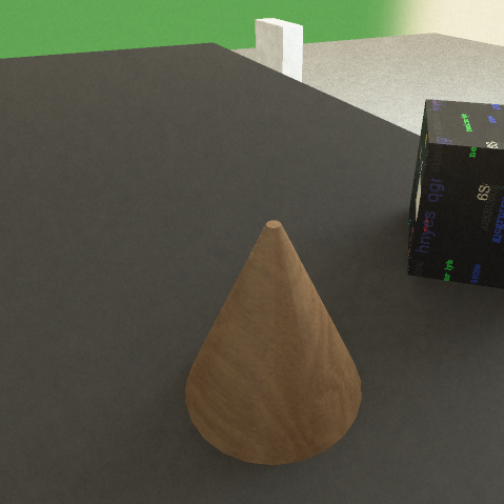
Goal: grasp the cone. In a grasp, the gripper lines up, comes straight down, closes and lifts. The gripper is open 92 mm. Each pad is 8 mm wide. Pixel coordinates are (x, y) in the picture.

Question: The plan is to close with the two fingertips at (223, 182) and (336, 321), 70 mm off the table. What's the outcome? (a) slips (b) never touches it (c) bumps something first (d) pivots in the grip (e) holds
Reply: e
